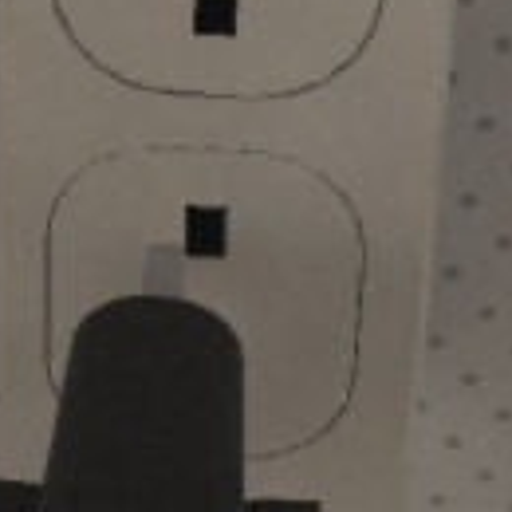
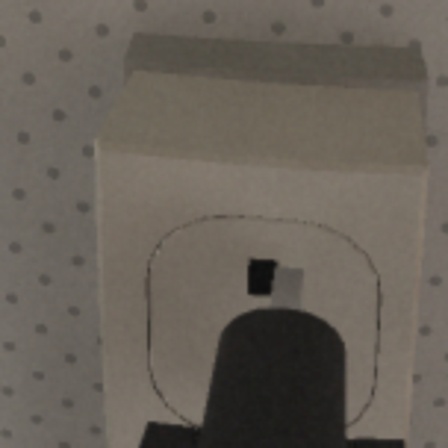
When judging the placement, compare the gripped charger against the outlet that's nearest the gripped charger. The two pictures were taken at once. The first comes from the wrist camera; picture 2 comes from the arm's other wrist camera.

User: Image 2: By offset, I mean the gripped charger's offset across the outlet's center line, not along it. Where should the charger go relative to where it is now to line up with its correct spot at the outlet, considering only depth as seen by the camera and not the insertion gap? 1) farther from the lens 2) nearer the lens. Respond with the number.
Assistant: 1
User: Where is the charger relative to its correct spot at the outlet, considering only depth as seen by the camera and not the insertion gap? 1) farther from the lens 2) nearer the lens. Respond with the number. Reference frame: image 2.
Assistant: 2
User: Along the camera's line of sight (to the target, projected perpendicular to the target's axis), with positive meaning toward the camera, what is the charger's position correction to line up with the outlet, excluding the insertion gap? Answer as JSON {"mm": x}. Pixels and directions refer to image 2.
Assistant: {"mm": -2}
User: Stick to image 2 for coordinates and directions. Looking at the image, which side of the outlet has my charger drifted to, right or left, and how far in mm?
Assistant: Right, 4 mm
